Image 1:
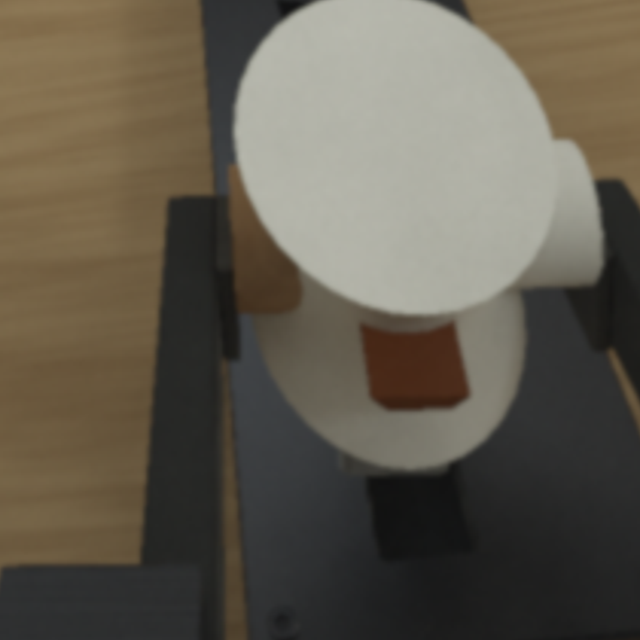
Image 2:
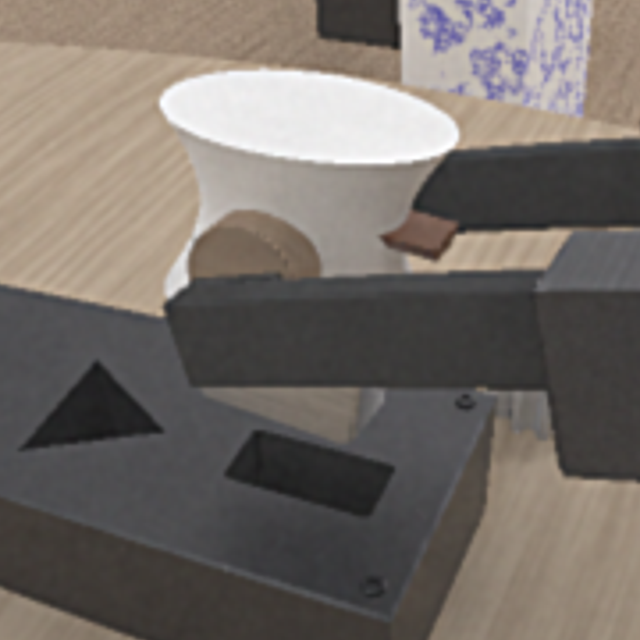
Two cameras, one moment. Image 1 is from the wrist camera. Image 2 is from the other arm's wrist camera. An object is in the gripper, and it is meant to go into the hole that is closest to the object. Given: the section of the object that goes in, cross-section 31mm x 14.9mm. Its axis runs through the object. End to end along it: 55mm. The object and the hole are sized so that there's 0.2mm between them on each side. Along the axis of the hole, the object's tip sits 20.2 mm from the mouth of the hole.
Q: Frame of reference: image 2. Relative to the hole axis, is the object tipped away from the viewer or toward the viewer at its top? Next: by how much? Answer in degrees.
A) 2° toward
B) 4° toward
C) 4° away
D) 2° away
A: C
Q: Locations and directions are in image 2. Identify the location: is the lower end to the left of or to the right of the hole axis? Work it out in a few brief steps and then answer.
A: Lower end at [291, 399], hole at [309, 471]
Gap along the axis ≈ 20.2 mm
Pushed straight in, it lands at [297, 477]
Its miss has a component of 11.8 px to the left
Scale that way ≈ 5.11 px/mm
Offset = 11.8 / 5.11 = 2.3 mm
Answer: left
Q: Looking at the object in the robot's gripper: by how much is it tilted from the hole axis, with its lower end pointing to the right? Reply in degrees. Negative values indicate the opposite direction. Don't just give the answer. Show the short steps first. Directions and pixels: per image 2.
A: Lower end at [291, 399]
50 mm back along its center line: [305, 143]
If it were straight, that would be at [269, 154]
The difference has a component of 36.8 px to the right
At about 6.55 px/mm, that's 36.8 / 6.55 = 5.6 mm
Its top leans asin(5.6 / 50) = 6° that way, so its lower end points to the left
Answer: -6
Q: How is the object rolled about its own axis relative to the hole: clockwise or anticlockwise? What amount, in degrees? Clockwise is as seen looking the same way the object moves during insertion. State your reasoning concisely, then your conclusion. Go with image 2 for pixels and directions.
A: Across its lower end, its midline runs from [221, 375] to [365, 424]
Matched to the hole, that would run from [219, 377] to [366, 422]
So it's rolled about 3° clockwise
Answer: 3° clockwise
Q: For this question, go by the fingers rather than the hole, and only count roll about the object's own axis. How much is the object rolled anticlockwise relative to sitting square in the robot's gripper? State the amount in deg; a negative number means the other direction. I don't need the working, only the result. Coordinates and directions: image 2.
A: 0
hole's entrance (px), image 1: [406, 448]
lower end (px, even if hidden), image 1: [377, 369]
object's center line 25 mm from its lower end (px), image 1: [382, 273]
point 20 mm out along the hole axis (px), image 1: [394, 377]
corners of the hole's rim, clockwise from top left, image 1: [343, 362], [431, 350], [482, 551], [378, 563]
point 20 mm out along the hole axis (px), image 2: [303, 394]
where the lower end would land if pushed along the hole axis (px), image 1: [391, 441]
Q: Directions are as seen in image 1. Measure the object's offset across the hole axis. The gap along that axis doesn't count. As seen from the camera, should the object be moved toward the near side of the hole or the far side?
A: near
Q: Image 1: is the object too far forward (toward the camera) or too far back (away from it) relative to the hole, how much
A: too far back, 1.4 mm
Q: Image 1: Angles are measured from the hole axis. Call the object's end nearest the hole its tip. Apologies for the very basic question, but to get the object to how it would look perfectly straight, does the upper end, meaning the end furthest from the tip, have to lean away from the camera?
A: Yes
